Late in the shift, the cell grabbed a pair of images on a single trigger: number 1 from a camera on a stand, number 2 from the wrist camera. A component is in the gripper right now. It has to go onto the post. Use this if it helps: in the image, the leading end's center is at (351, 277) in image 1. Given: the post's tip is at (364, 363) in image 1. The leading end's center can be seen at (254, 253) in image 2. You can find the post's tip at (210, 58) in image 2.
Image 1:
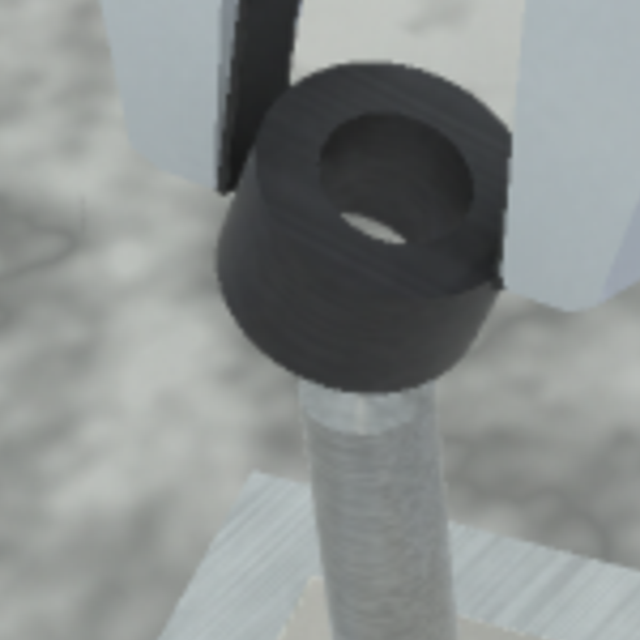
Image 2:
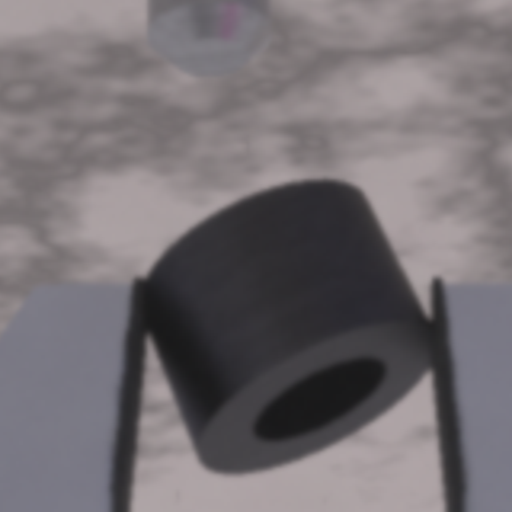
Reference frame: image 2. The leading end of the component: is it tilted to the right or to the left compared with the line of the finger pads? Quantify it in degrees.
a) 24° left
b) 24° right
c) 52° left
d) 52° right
a
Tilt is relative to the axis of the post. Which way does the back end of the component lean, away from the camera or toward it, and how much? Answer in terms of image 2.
Toward the camera, 2 degrees.
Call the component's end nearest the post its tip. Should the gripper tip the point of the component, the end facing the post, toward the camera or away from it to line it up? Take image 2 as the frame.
Toward the camera
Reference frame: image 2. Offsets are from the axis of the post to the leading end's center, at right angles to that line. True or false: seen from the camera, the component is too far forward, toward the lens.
False
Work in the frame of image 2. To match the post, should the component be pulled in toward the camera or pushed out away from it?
Pulled in
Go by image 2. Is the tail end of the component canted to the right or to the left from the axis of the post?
right
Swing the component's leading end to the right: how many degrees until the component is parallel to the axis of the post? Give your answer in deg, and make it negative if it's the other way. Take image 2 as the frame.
21
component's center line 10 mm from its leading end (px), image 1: (389, 193)
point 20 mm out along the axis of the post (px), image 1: (341, 161)
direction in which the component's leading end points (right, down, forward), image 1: [-0.31, 0.59, 0.74]
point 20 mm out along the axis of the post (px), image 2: (215, 310)
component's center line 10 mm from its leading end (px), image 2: (309, 376)
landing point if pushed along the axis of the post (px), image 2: (247, 83)
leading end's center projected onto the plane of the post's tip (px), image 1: (367, 416)
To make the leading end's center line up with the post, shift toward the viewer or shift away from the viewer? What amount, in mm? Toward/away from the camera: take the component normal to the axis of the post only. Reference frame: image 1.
5.0 mm away
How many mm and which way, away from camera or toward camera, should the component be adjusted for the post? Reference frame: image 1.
5.0 mm away from the camera.
